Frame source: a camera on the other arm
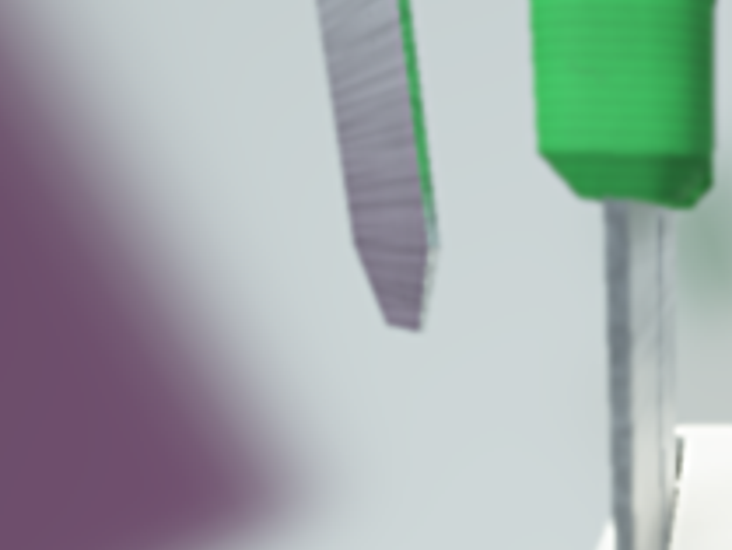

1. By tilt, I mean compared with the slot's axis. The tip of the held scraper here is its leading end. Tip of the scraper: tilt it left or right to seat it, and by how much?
Left by 2°

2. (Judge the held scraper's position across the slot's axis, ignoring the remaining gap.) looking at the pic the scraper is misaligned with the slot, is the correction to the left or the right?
to the right
